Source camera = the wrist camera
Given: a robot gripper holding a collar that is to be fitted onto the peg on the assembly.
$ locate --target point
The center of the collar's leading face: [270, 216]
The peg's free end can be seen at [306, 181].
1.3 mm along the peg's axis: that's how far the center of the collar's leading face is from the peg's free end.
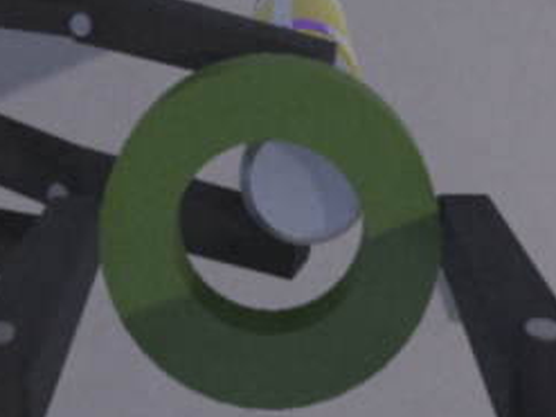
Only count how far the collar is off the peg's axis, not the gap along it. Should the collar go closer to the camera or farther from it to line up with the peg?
Closer
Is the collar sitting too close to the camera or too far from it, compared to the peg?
Too far
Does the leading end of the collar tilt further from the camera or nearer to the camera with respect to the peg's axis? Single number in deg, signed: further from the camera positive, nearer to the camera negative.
0
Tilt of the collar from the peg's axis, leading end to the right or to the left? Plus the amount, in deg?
0°
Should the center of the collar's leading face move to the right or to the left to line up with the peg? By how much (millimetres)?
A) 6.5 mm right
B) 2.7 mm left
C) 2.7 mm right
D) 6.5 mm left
A
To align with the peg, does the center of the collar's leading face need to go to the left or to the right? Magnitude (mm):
right, 6.5 mm
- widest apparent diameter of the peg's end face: 114 px
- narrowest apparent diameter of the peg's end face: 113 px
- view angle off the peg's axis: 22°
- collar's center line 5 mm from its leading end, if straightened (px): [270, 229]
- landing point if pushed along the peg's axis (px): [270, 213]
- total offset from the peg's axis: 8.7 mm
